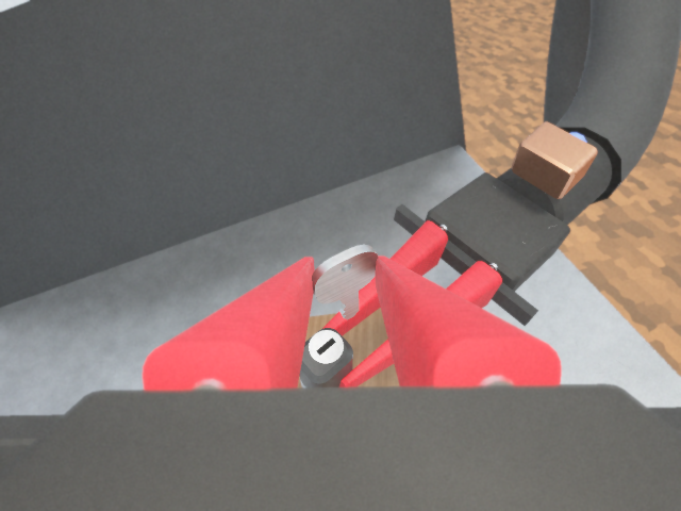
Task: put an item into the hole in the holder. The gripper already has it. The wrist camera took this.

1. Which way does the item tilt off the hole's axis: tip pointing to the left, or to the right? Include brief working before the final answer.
Tip at (348, 316)
30 mm back along its center line: (345, 279)
If it were straight, that would be at (348, 279)
The difference has a component of 3.2 px to the left
At about 2.89 px/mm, that's 3.2 / 2.89 = 1.1 mm
Its rear end leans asin(1.1 / 30) = 2° that way, so its tip points to the right
Final answer: right
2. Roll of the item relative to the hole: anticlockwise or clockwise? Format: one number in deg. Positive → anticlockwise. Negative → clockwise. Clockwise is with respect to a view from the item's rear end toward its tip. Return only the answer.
-13
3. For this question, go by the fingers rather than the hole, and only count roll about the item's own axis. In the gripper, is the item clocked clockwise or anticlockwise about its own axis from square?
anticlockwise
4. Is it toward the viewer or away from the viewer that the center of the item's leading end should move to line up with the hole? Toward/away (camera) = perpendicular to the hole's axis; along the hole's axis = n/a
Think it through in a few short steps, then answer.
Tip at (348, 316), hole at (326, 346)
Gap along the axis ≈ 10.3 mm
Pushed straight in, it lands at (349, 326)
Its miss has a component of 18.4 px away from the viewer
Scale that way ≈ 2.24 px/mm
Offset = 18.4 / 2.24 = 8.2 mm
Final answer: toward
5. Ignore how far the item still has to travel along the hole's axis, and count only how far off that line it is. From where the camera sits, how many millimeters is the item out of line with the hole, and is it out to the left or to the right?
10.1 mm, to the right
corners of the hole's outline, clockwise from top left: (315, 351), (332, 337), (336, 341), (320, 355)
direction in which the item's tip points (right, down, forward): [0.05, 0.54, 0.84]
